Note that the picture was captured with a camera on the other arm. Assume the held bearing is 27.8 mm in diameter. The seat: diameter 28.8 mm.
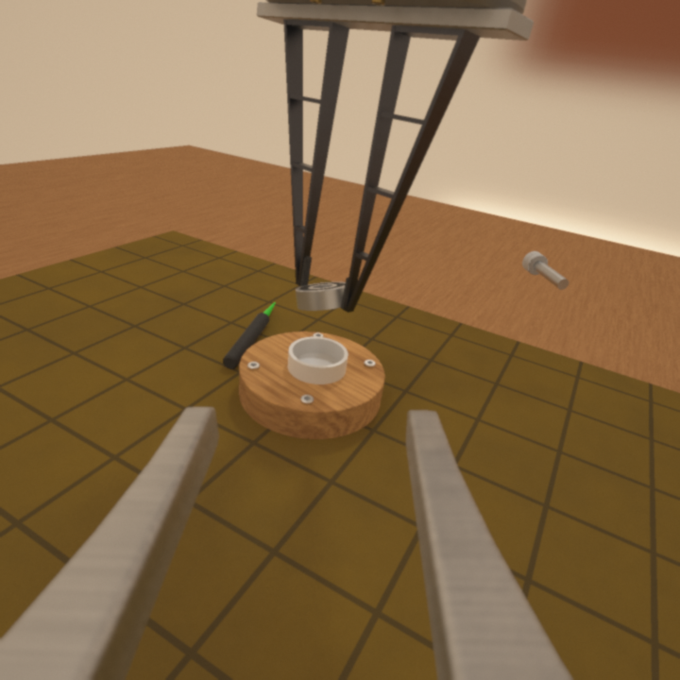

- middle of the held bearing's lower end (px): [324, 304]
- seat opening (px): [318, 351]
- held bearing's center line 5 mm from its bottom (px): [323, 295]
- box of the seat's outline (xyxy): [292, 338, 344, 365]
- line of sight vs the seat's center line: 59 degrees
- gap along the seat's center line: 30.6 mm
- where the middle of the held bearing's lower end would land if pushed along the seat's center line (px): [319, 355]
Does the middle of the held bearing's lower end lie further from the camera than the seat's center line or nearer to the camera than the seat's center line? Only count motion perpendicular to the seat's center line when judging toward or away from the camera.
nearer
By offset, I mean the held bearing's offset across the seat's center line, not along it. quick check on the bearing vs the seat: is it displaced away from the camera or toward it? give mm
toward the camera, 4.1 mm
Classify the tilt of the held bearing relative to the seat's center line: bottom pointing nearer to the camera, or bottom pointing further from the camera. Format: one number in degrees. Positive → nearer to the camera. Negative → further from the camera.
15
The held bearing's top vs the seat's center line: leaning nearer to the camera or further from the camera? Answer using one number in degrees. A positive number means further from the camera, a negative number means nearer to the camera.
15
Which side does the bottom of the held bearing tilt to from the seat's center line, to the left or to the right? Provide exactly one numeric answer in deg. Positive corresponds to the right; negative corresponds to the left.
12
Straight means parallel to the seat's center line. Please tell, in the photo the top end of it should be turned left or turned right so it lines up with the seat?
right
